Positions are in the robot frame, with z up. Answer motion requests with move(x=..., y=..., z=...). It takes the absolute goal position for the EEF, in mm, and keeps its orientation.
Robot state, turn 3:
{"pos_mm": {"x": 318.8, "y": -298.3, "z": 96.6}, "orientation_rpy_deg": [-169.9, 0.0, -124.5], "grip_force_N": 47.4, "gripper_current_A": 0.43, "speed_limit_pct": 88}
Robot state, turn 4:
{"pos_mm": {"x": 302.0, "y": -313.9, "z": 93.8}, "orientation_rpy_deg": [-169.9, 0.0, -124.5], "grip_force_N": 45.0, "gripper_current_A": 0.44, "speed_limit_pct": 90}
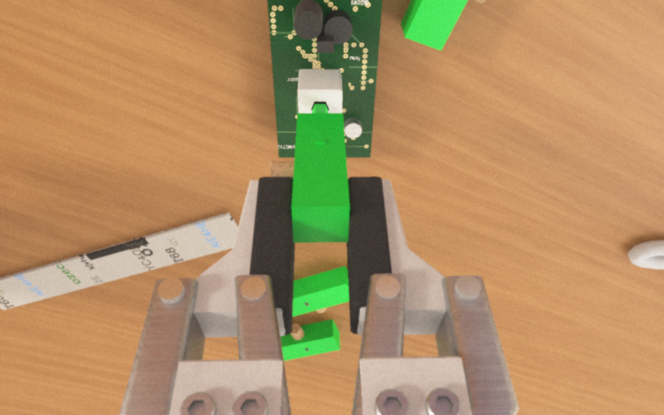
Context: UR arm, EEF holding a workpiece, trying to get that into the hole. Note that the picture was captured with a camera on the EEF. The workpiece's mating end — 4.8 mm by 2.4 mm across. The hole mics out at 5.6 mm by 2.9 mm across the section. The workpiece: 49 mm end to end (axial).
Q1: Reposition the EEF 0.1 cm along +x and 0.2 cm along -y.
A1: move(x=303.0, y=-315.9, z=93.8)
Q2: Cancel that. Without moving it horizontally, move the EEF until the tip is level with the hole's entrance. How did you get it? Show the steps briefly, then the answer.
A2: Now at {"x": 302.0, "y": -313.9, "z": 93.8}
Move by {"x": 0.0, "y": 0.0, "z": -0.8}
x: 302.0 + 0.0 = 302.0
y: -313.9 + 0.0 = -313.9
z: 93.8 - 0.8 = 93.0
=> move(x=302.0, y=-313.9, z=93.0)
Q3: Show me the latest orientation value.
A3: [-169.9, 0.0, -124.5]
